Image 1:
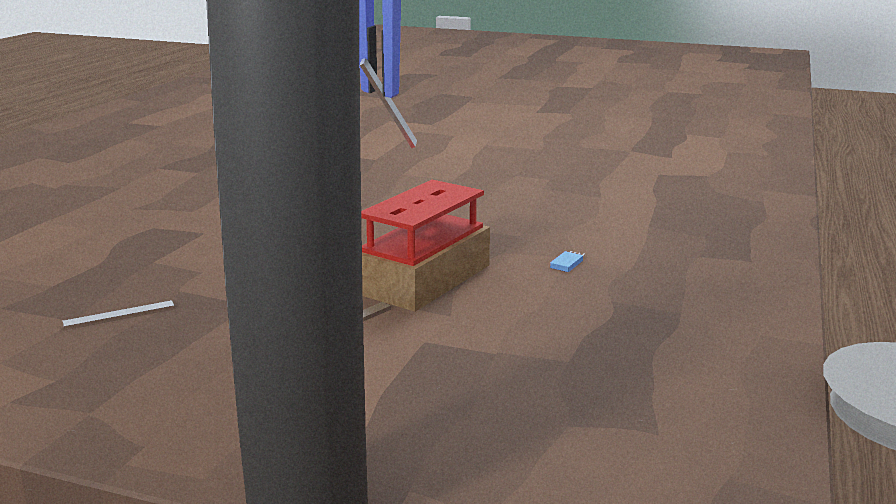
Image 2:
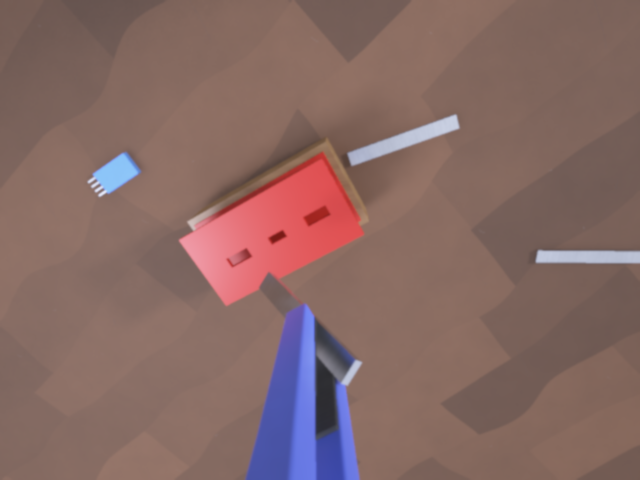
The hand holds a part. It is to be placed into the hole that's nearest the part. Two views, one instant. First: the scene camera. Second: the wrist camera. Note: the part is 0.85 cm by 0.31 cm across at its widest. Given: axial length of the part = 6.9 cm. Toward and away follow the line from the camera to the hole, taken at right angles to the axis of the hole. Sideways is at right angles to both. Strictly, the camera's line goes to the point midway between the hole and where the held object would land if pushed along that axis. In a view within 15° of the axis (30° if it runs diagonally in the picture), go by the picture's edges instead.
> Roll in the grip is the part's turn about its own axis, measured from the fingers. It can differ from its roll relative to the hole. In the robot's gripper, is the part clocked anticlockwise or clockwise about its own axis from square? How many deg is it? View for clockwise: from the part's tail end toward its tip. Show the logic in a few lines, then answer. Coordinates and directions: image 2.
Across its tip, its midline runs from (261, 288) to (271, 272)
Square in the fingers, that would run from (258, 286) to (274, 275)
So it's rolled about 29° anticlockwise
Answer: 29 deg anticlockwise
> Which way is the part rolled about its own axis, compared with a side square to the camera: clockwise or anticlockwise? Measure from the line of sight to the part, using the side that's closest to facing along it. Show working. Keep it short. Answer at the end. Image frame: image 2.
Across its tip, its midline runs from (261, 288) to (271, 272)
Square to the camera, that would run from (259, 287) to (273, 274)
So it's rolled about 19° anticlockwise
Answer: Anticlockwise
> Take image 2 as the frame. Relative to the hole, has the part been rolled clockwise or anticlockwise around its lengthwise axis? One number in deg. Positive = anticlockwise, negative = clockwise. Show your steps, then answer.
Across its tip, its midline runs from (261, 288) to (271, 272)
Matched to the hole, that would run from (258, 286) to (273, 274)
So it's rolled about 24° anticlockwise
Answer: 24
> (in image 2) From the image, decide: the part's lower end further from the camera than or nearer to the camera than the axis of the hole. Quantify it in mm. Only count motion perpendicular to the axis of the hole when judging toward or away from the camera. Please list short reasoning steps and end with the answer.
Image 2: tip at (266, 280), hole at (277, 237)
Image 1: tip at (414, 144), hole at (418, 201)
Let g be the gap along the axis, d the offset away from image 2's camera, and s the offset to the right in image 2
s ≈ 2.4 mm
In image 2 it looks 19.7 mm out along the axis: 0.36 g + 0.93 d - 0.01 s = 19.7
In image 1 it looks 39.4 mm out along the axis: 0.95 g + 0.33 d - 0.02 s = 39.4
Solving: g = 39.5 mm, d = 5.9 mm
Answer: 5.9 mm further
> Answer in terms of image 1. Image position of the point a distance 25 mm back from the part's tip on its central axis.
(396, 115)
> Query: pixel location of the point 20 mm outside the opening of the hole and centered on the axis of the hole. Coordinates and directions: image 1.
(418, 174)
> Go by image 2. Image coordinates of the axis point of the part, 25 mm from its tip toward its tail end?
(290, 306)
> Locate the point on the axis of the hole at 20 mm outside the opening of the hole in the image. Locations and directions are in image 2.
(271, 251)
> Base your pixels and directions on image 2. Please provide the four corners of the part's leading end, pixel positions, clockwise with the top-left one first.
(268, 271), (273, 273), (263, 289), (258, 287)
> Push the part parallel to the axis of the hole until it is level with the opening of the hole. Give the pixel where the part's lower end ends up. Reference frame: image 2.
(277, 248)
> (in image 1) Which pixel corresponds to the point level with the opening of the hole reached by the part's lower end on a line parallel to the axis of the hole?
(414, 199)
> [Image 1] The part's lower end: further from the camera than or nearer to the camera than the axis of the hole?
Further
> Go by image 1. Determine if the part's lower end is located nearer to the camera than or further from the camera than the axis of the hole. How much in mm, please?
5.8 mm further
